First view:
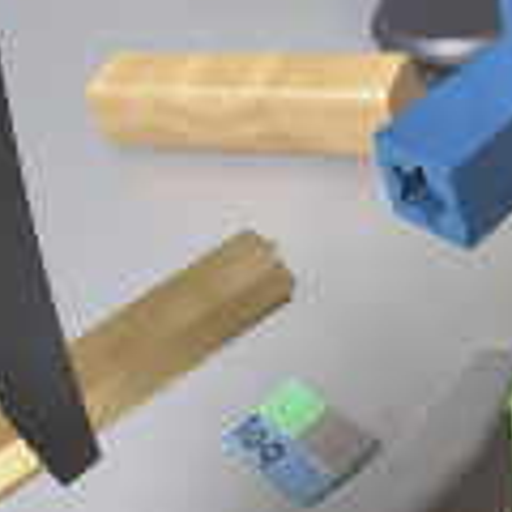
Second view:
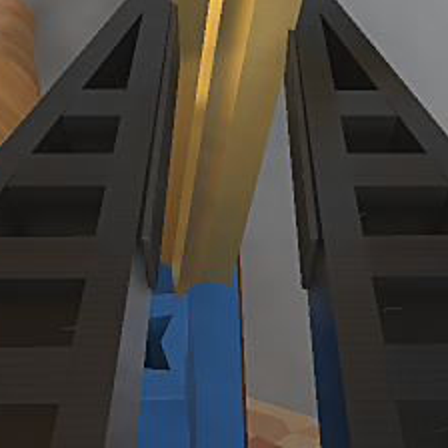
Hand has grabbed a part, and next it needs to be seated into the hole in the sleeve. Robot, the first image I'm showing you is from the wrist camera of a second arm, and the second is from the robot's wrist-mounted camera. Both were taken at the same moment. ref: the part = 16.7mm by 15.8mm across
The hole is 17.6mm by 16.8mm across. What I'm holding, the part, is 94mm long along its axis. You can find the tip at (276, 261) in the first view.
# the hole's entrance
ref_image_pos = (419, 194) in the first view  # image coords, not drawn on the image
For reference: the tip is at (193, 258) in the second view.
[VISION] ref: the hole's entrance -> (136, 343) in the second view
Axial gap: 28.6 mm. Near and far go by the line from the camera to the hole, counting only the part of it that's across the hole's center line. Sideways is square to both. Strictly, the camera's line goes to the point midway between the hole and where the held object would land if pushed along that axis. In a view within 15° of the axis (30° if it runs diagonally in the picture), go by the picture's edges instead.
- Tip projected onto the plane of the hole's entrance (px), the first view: (377, 180)
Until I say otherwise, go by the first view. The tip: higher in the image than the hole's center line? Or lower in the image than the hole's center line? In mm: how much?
7.6 mm higher
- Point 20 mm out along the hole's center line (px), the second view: (127, 294)
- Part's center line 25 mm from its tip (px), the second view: (207, 174)
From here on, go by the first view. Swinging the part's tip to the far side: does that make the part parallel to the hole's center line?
Yes
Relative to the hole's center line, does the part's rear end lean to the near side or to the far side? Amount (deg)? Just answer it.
6° to the far side
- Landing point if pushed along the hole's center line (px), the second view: (197, 331)
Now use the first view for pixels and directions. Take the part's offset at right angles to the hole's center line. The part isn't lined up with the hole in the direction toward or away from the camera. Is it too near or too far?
Too far
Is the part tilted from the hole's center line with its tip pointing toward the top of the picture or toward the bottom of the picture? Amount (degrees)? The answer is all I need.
5° down
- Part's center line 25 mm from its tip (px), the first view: (172, 331)
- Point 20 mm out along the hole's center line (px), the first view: (348, 254)
